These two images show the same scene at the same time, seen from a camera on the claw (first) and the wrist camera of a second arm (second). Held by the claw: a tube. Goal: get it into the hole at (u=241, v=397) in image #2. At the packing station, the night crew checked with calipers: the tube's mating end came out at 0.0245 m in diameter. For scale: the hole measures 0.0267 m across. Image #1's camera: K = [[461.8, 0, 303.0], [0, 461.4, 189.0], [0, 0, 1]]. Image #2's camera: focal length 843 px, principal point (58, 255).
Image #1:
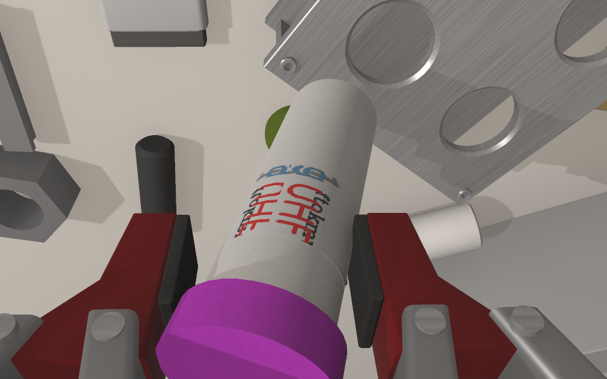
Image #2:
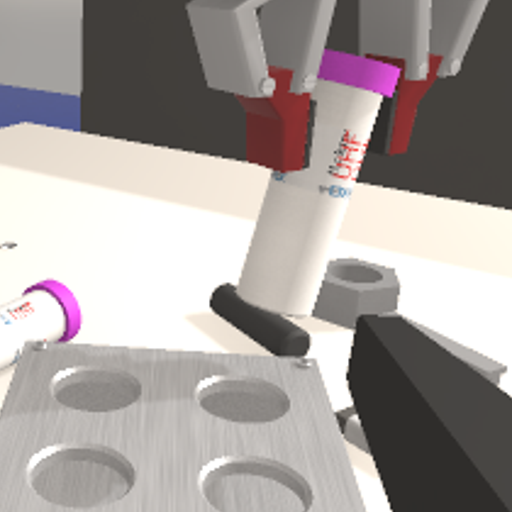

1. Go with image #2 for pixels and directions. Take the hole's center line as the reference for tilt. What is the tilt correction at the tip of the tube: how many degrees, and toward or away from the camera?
11° away from the camera
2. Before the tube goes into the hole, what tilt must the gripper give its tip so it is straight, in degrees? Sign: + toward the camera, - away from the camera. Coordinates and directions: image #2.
-11°
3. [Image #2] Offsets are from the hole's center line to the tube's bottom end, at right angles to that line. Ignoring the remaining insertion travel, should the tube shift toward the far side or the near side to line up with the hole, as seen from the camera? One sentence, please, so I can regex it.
It should shift toward the near side.
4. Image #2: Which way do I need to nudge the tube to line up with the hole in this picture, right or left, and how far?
Left, 6 mm
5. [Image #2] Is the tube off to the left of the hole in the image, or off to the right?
It's off to the right.
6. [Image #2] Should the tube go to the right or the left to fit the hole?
It should go to the left.
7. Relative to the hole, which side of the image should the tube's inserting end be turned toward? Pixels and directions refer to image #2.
Right
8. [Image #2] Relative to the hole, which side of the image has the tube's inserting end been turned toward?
Left
